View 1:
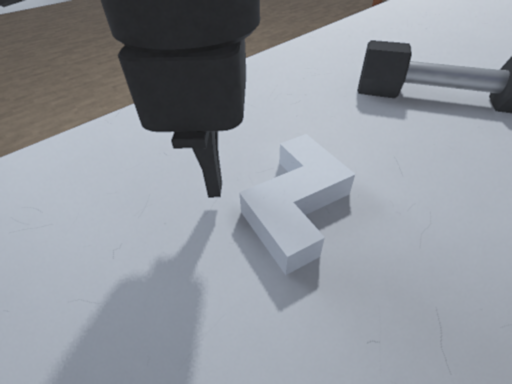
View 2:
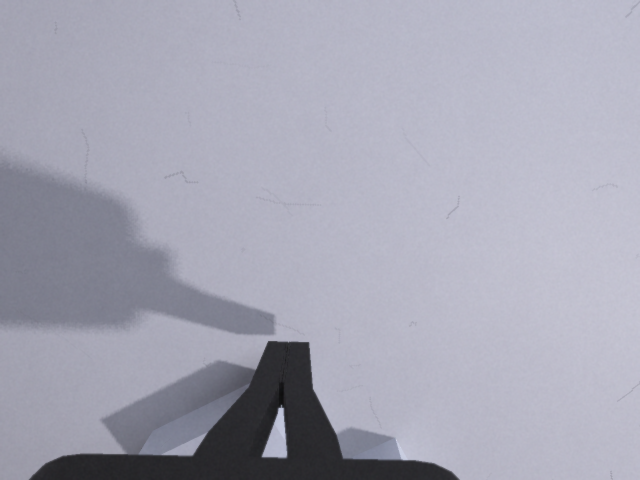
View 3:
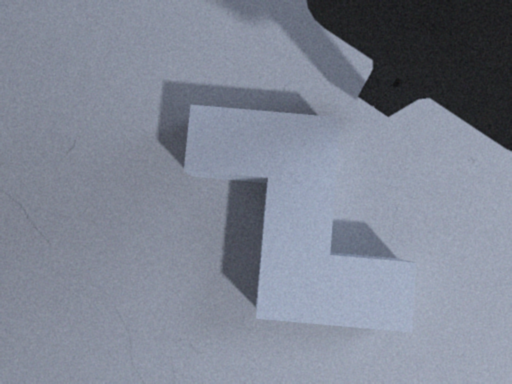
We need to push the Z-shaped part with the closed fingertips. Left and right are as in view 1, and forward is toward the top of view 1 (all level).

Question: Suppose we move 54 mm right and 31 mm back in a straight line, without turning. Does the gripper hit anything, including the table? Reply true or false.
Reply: true
